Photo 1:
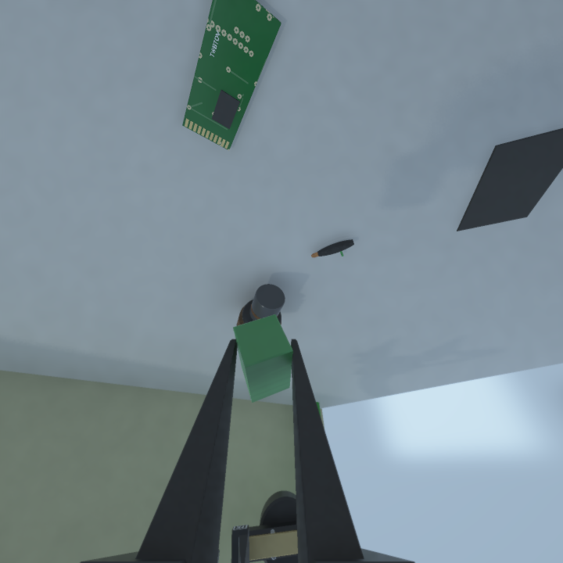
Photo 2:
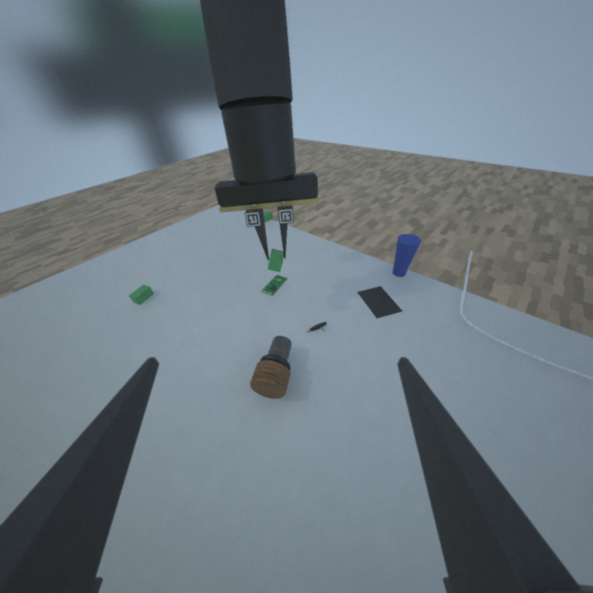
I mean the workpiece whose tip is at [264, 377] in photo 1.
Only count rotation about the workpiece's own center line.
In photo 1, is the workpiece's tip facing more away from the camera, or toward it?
away

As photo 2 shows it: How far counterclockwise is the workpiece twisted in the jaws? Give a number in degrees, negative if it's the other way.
-21.0
